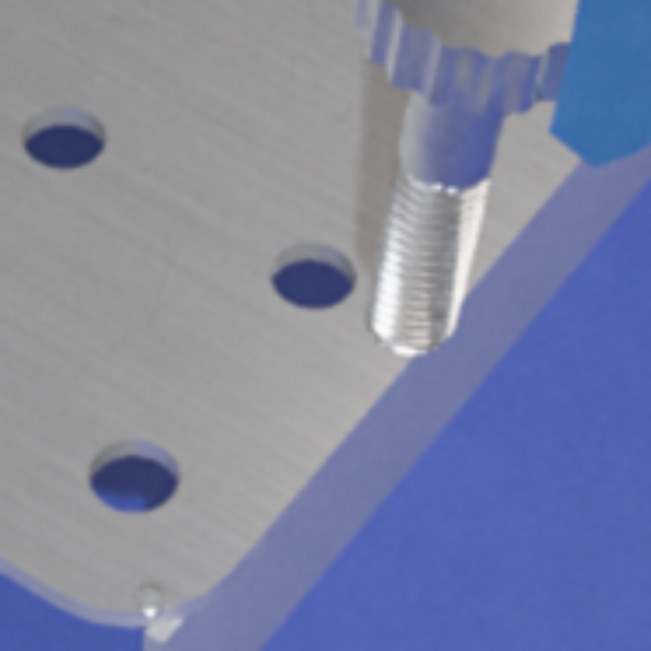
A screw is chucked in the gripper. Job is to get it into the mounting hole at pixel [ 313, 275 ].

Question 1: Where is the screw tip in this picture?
(408, 321)
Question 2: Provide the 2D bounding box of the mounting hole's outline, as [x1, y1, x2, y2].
[269, 242, 356, 309]
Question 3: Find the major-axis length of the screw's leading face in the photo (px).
87 px
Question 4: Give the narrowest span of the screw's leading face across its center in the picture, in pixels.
69 px
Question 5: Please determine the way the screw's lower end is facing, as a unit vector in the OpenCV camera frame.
[-0.08, 0.43, 0.90]
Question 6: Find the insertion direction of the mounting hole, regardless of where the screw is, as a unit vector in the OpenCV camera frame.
[-0.04, 0.46, 0.89]
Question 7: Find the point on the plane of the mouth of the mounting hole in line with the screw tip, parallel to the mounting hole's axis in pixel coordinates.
(394, 409)
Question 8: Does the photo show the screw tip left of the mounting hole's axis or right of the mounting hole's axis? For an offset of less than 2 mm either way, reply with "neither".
right
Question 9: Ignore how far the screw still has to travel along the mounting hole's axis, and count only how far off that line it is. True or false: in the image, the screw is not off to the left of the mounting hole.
True
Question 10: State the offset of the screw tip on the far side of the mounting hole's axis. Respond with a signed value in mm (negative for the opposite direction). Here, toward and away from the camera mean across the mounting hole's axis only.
-22.0
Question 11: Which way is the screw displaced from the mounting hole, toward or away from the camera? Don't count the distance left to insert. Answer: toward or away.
toward
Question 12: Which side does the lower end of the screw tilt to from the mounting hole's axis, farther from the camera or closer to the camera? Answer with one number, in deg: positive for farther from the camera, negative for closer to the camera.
1.5
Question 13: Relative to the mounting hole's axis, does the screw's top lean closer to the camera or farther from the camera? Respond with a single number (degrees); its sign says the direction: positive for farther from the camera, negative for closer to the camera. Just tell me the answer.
-1.5
